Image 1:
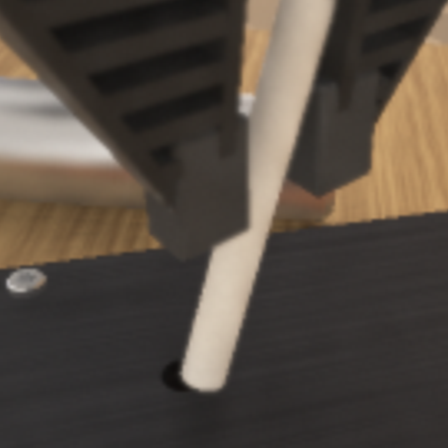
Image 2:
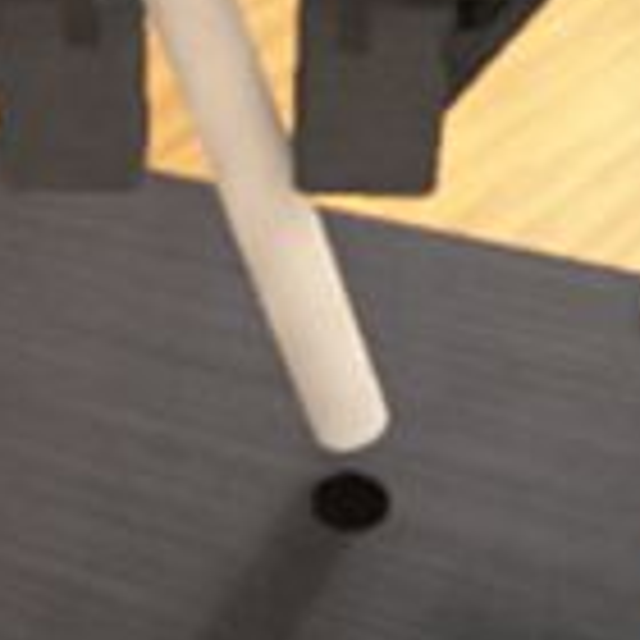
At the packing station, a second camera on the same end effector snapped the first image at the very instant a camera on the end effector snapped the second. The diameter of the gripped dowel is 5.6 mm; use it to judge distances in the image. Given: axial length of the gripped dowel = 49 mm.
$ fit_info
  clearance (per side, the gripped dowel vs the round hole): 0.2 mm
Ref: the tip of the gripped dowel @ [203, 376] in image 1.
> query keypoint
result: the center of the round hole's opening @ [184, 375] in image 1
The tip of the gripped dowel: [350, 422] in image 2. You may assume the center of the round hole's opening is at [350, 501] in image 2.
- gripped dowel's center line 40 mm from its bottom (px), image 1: [286, 74]
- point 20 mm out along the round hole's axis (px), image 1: [182, 253]
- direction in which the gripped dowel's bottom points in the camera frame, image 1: [-0.27, 0.89, 0.38]
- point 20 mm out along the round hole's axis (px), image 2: [350, 292]
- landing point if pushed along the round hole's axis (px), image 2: [350, 455]
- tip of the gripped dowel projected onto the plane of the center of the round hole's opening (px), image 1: [203, 396]
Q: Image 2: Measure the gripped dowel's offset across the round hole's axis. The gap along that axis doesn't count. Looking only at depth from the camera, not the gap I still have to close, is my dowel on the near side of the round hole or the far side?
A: It's on the far side.
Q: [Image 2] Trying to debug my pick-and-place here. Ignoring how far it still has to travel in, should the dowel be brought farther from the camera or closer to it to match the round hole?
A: Closer
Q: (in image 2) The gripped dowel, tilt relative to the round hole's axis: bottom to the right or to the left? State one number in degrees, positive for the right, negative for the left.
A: 15
